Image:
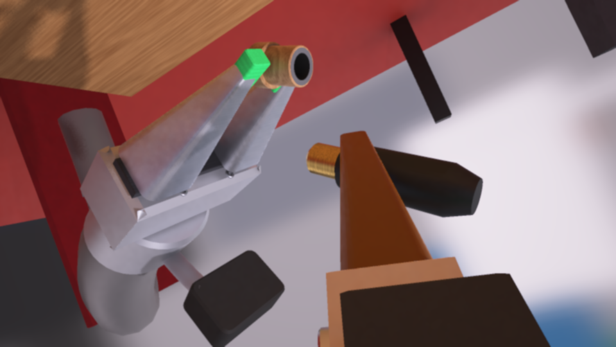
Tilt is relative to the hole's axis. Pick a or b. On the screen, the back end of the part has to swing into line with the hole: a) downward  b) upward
b

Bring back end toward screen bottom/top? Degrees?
Toward screen top, 1.5°

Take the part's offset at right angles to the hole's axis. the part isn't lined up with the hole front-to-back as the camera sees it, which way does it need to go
back, away from the camera

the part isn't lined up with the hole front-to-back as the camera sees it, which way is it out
forward, toward the camera

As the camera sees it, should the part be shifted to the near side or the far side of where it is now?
the far side

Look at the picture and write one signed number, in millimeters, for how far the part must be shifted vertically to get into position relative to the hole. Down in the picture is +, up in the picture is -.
-32.6 mm

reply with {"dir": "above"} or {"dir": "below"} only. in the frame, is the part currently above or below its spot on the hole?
{"dir": "below"}
